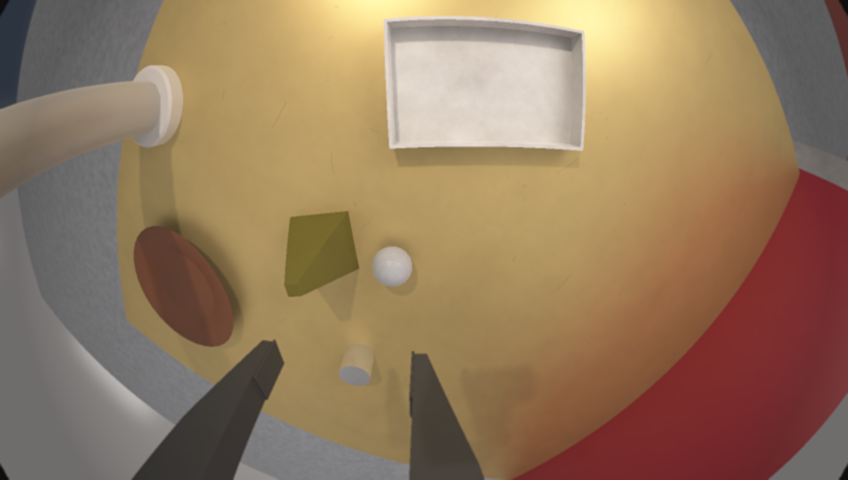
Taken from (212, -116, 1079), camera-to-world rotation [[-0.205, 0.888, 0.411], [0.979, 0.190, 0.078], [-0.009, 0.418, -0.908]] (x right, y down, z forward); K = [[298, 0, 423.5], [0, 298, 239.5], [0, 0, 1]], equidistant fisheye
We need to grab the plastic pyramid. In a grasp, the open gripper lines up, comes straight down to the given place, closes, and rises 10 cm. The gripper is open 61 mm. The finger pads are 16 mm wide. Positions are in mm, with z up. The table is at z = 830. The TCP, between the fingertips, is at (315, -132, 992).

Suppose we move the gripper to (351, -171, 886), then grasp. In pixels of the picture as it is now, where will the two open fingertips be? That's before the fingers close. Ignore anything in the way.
(288, 277) and (359, 281)

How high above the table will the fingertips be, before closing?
56 mm

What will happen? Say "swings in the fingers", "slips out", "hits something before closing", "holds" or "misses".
holds

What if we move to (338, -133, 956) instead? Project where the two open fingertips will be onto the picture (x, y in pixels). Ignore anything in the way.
(303, 333) and (404, 340)

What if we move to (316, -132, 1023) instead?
(254, 405) and (408, 426)

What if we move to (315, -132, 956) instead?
(304, 306) and (414, 312)

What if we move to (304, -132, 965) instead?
(298, 299) and (418, 305)

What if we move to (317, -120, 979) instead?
(312, 341) and (437, 348)

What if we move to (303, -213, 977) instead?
(167, 273) and (249, 282)

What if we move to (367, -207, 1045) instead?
(148, 432) and (229, 470)

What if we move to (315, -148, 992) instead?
(250, 342) and (374, 356)
